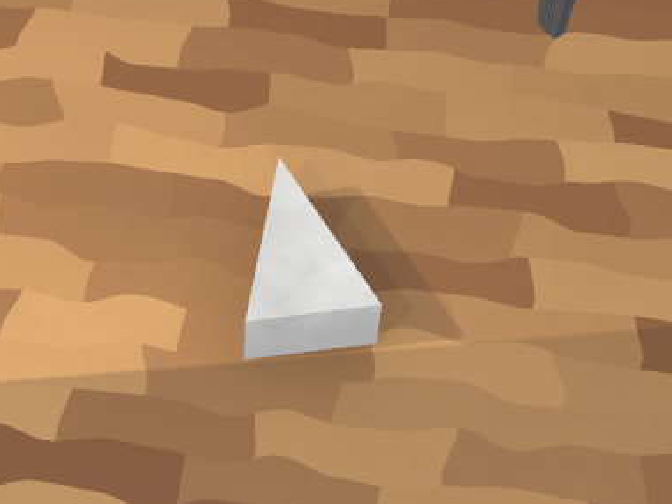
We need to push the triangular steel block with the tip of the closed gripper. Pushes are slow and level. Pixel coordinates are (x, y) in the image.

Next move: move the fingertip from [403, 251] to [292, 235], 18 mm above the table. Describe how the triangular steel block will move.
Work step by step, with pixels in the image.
In the image, it goes mostly left.
The center of mass is at [300, 278]. Projected to the push's height, it's at [300, 273].
The push's line passes above the center of mass.
Pushing left, above the center of mass, turns it counterclockwise.
Answer: It slides, and turns counterclockwise by about 25° (seen from above).
